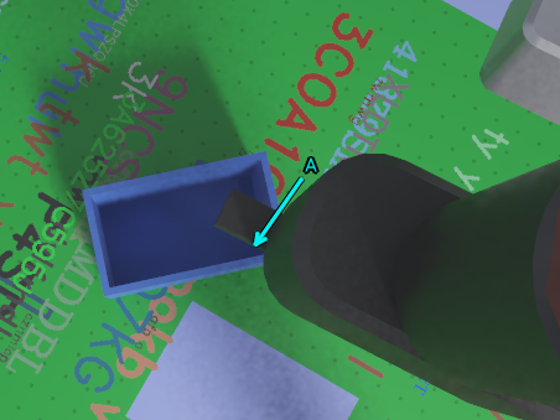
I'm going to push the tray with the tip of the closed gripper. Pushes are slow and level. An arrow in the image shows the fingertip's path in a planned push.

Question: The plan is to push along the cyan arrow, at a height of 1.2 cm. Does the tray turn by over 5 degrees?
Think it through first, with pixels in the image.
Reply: The push goes from [301, 179] to [255, 244].
In the image, it goes mostly down.
The center of mass is at [184, 229].
The push's line passes right of the center of mass.
Pushing down, right of the center of mass, turns it clockwise.
Answer: Yes.
